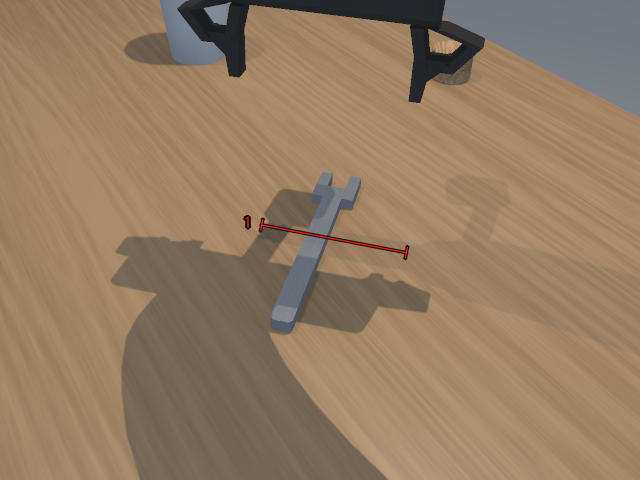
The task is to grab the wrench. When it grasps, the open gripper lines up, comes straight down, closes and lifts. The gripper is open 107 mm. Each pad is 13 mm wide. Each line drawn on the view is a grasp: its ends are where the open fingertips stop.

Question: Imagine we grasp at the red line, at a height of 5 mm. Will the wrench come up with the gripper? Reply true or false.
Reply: true

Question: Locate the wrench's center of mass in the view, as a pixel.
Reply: (317, 236)
